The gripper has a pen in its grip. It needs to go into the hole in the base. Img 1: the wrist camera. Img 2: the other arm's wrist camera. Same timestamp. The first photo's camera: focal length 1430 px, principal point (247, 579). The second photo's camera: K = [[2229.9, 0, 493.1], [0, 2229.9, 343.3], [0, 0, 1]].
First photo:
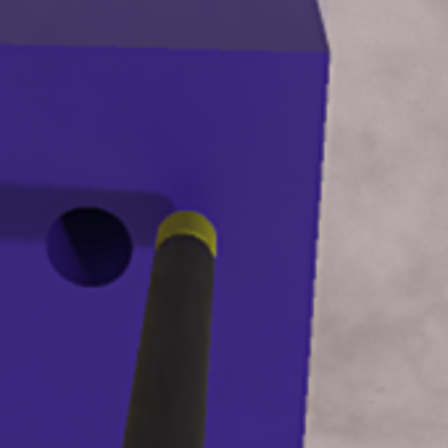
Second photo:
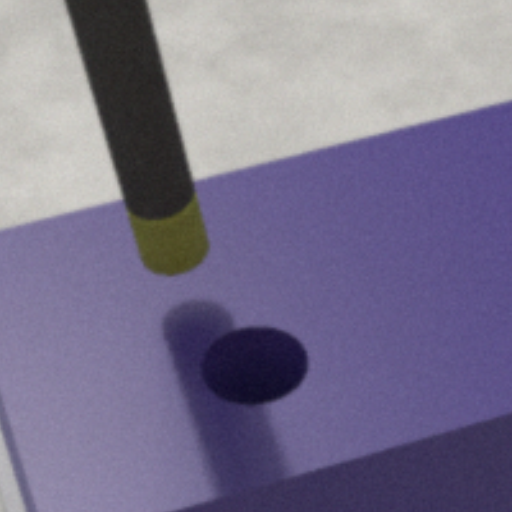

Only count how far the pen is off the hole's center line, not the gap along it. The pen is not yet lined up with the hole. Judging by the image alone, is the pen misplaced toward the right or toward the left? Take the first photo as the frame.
Toward the right

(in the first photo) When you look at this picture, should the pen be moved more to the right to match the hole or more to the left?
left

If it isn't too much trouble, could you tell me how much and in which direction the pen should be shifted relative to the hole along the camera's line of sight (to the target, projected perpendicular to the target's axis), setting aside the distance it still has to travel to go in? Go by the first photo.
7 mm away from the camera

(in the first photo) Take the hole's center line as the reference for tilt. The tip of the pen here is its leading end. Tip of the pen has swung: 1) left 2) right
2

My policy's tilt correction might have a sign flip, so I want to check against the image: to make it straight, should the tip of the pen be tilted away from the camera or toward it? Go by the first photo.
The tip should be tilted toward the camera.

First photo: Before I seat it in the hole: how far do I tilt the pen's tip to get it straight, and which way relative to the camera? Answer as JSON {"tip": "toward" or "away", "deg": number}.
{"tip": "toward", "deg": 5}

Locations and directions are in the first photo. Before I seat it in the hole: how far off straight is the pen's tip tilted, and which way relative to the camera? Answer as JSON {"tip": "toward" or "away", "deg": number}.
{"tip": "away", "deg": 5}
